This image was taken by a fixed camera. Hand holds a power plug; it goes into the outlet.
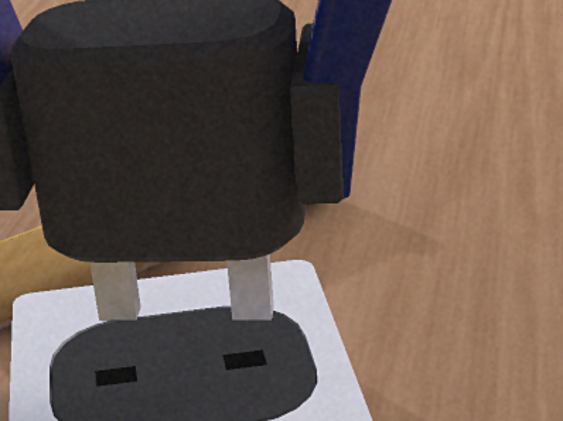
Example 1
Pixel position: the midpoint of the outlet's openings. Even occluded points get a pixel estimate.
(180, 368)
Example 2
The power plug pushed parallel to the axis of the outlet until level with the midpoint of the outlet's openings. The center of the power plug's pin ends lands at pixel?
(192, 374)
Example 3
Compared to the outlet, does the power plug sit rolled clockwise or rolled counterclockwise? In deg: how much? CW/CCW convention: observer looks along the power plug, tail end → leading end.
14° clockwise
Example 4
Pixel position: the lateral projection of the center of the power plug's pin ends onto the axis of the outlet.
(174, 309)
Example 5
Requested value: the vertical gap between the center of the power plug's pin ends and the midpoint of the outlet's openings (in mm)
11.8
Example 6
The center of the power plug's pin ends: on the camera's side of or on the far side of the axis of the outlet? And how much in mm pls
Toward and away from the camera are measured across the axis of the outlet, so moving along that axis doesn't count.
2.4 mm to the camera's side
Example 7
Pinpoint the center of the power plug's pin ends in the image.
(186, 315)
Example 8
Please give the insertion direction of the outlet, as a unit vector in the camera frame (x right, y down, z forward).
[0.10, 0.85, 0.52]
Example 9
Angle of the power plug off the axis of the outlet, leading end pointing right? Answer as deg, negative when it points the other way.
+1
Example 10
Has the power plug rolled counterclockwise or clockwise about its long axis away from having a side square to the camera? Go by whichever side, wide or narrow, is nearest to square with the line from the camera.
Clockwise
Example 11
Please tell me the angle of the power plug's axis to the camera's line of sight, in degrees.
58
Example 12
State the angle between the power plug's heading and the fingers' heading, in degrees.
0
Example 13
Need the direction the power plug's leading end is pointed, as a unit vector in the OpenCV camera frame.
[0.12, 0.85, 0.52]
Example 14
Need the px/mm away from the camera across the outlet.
3.4
